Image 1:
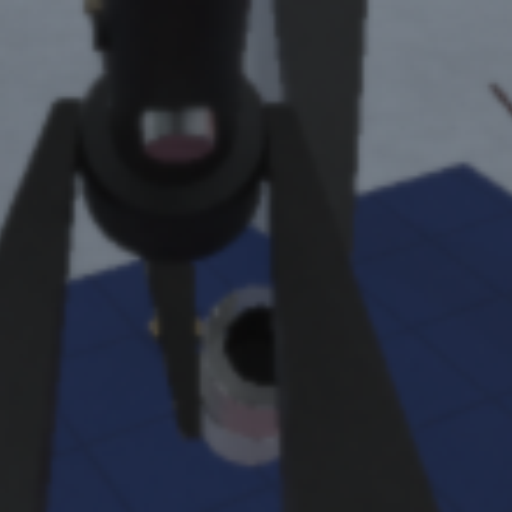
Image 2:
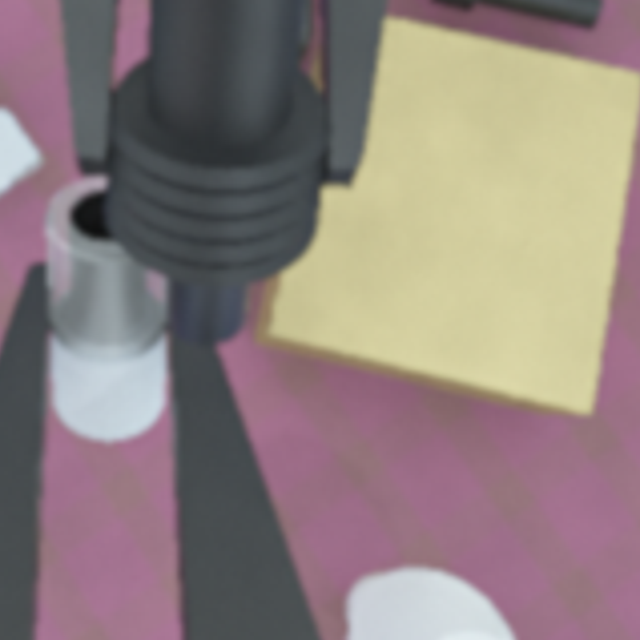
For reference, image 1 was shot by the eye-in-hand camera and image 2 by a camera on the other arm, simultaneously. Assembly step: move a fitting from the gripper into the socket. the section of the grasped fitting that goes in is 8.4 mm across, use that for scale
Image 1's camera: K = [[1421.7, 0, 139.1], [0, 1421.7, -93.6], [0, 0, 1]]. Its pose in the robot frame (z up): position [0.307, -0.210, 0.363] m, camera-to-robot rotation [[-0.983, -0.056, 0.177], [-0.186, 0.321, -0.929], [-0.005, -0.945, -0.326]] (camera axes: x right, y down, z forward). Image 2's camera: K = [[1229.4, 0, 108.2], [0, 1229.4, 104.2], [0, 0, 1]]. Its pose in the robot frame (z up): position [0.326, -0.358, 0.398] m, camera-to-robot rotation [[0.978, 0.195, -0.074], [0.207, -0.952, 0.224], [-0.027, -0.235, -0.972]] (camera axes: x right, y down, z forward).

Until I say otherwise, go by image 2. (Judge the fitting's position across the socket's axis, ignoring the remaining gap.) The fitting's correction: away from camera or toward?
Away from the camera.
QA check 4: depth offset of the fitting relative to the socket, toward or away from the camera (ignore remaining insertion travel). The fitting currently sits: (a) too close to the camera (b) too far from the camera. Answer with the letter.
a
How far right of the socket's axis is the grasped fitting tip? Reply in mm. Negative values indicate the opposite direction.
10.1
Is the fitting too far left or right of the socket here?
right
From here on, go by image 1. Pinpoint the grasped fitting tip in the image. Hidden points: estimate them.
(171, 219)
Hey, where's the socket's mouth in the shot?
(263, 345)
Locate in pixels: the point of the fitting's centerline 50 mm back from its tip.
(175, 13)
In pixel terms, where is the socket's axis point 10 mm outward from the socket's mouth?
(269, 318)
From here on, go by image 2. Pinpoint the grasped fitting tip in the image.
(204, 315)
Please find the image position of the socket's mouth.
(108, 215)
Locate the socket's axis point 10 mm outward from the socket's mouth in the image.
(108, 142)
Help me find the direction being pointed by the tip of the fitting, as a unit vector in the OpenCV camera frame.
[0.00, 0.79, 0.61]
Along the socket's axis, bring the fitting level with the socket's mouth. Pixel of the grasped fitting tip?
(204, 316)
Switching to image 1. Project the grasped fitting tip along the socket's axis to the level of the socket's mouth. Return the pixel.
(171, 220)
